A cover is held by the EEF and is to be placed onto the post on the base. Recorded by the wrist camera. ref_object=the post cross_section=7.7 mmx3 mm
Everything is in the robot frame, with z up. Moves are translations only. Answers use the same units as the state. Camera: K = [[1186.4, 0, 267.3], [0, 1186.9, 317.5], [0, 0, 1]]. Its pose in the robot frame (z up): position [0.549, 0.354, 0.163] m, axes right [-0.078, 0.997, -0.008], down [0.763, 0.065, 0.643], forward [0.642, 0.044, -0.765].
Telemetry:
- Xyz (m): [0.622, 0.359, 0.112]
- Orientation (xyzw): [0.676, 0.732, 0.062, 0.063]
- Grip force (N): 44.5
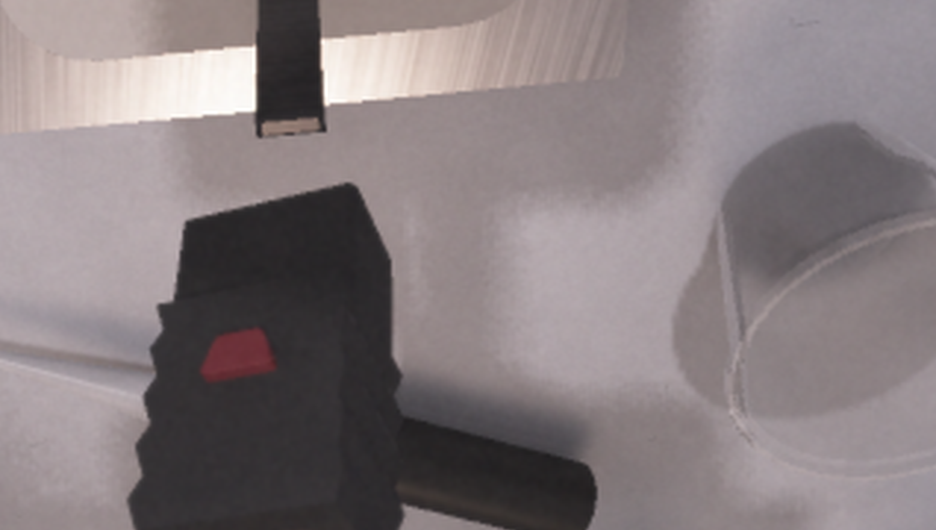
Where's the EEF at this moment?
[0.622, 0.359, 0.112]
